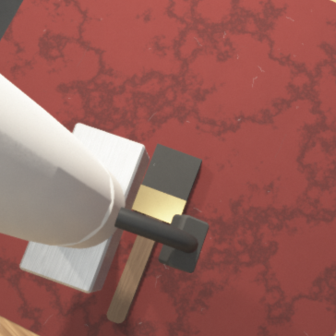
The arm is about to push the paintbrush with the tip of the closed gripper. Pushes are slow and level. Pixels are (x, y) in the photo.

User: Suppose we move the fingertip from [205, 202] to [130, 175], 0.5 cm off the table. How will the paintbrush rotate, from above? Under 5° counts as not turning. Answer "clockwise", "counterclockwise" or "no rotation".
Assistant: counterclockwise
